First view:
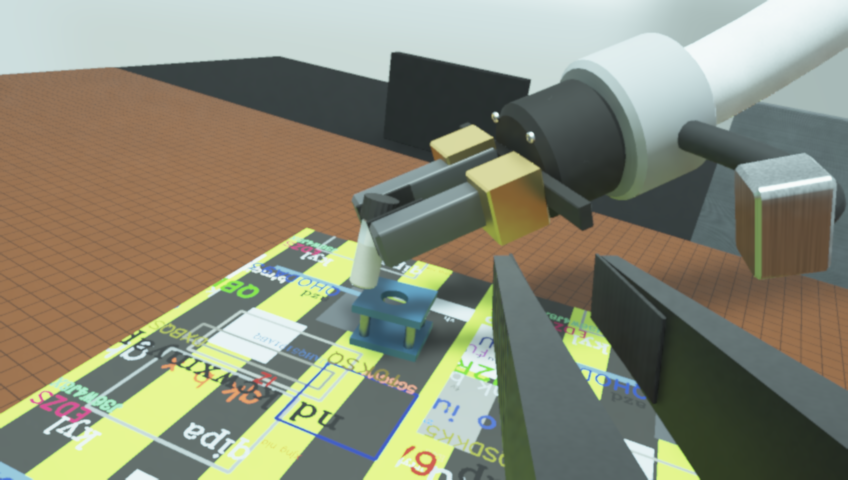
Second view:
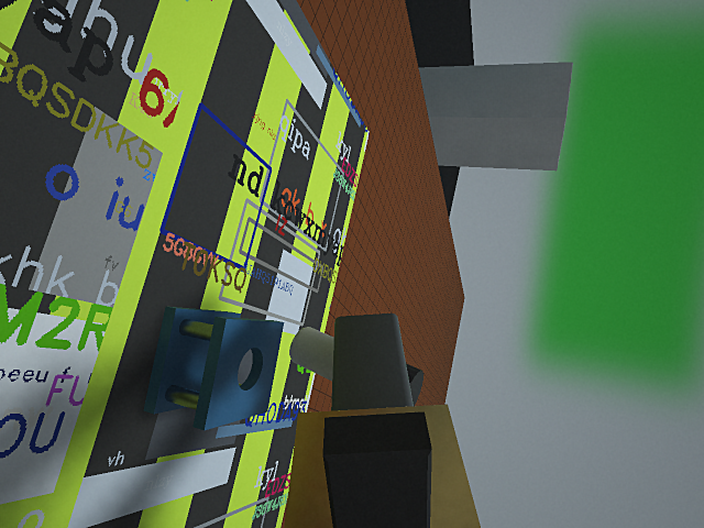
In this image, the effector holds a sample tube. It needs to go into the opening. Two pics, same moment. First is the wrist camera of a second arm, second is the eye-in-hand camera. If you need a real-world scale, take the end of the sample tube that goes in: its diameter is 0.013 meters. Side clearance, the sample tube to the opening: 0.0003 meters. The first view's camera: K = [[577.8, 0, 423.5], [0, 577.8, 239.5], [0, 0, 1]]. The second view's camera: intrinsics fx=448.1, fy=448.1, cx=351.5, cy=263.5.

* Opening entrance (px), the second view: (250, 368)
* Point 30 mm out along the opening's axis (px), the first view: (400, 241)

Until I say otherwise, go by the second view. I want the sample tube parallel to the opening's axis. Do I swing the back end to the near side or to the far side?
Far side

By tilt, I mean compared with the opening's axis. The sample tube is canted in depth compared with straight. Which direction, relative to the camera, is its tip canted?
Away from the camera

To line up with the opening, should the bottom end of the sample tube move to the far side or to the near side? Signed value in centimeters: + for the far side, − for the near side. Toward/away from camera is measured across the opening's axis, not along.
-1.2

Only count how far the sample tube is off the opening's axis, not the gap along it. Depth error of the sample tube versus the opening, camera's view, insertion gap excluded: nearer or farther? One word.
farther
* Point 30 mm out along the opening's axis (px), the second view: (336, 390)
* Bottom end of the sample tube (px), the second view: (300, 343)
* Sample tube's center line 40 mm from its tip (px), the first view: (381, 202)
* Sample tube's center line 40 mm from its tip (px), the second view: (406, 393)

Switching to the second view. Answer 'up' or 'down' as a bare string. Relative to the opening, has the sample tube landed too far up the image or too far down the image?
up

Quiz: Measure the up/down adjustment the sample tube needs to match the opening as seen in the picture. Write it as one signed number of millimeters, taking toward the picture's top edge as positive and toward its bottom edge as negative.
-11 mm

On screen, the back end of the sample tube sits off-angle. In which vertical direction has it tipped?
Down

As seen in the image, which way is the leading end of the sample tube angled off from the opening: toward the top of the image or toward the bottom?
top
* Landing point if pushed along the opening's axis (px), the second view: (277, 338)
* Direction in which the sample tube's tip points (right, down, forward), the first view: [-0.23, 0.94, 0.26]
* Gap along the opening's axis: 0.9 cm
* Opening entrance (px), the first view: (394, 297)
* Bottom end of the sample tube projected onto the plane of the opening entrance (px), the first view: (361, 300)
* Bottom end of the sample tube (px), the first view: (362, 283)

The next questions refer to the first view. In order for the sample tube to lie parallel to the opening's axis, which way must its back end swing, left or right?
Left

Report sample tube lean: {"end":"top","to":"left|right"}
{"end":"top","to":"right"}

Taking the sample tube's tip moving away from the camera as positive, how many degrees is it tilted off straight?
-9°
